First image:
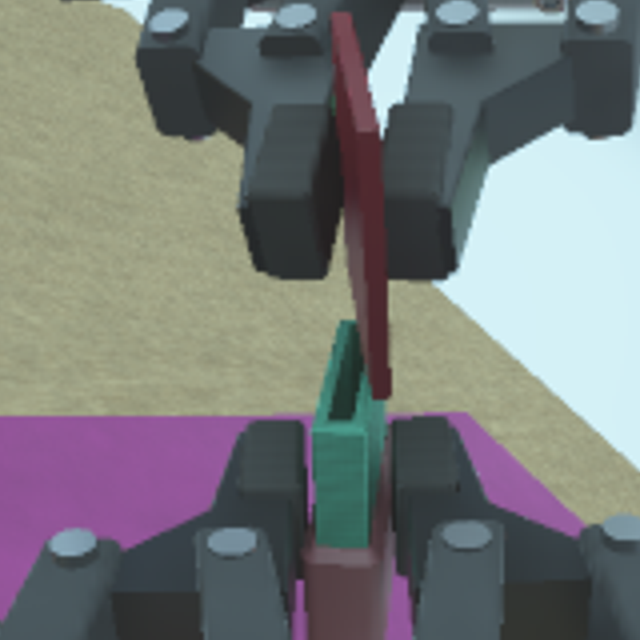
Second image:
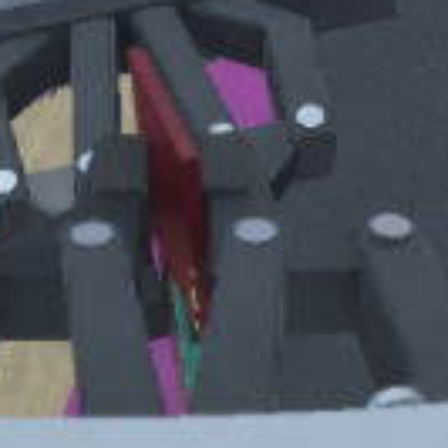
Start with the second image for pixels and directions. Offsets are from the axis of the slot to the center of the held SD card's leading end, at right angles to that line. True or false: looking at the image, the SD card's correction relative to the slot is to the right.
True
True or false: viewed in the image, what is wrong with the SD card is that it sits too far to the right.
False
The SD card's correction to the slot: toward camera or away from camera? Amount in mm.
Away from camera, 3.7 mm.
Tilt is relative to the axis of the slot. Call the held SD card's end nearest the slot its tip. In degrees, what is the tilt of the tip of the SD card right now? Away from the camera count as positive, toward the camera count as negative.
-17°
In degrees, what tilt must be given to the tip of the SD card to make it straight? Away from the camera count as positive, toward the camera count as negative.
+17°
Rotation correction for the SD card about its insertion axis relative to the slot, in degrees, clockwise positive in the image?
+11
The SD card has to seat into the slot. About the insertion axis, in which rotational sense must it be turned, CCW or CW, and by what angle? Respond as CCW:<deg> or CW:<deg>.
CW:11
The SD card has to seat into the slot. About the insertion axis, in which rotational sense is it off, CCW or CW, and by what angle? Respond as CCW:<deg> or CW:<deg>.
CCW:11
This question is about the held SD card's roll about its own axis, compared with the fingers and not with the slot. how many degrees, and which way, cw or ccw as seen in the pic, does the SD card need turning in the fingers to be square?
16° cw
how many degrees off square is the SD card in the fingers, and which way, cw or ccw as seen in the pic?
16° ccw
